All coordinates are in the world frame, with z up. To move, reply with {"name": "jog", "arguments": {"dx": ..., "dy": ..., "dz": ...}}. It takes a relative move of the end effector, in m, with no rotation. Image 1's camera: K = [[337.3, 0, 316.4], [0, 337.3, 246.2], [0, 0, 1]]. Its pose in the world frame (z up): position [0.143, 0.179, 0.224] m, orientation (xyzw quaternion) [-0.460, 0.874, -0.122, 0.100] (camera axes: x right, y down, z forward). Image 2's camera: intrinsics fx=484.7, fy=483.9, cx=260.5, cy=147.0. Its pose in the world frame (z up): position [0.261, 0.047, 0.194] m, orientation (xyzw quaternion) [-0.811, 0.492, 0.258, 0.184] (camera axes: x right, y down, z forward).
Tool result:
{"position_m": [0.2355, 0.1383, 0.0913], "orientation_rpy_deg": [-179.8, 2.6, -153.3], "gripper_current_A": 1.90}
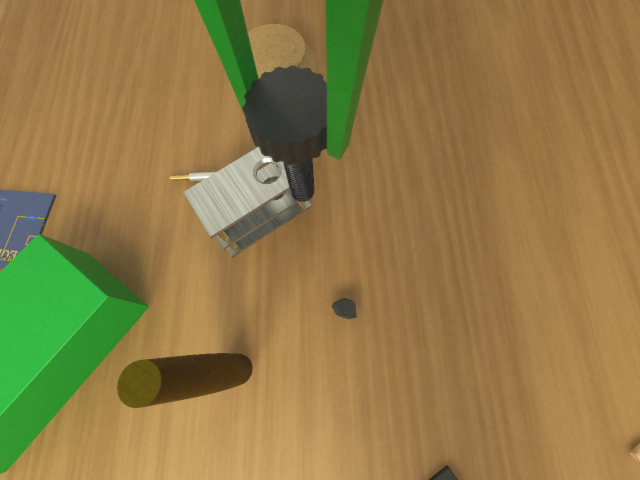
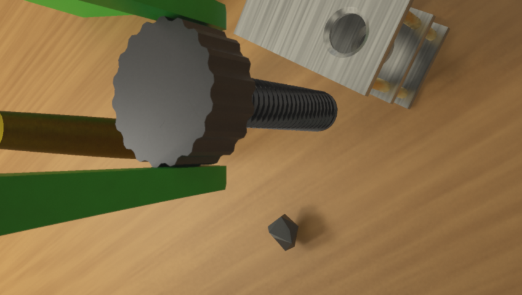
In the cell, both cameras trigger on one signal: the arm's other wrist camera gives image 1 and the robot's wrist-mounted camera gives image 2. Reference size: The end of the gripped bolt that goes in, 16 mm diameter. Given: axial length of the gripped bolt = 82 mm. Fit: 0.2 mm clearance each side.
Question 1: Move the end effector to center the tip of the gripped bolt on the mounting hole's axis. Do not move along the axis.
{"name": "jog", "arguments": {"dx": 0.0314, "dy": 0.0095, "dz": 0.0000}}
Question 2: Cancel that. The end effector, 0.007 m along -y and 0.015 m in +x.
{"name": "jog", "arguments": {"dx": 0.0150, "dy": -0.0070, "dz": 0.0000}}
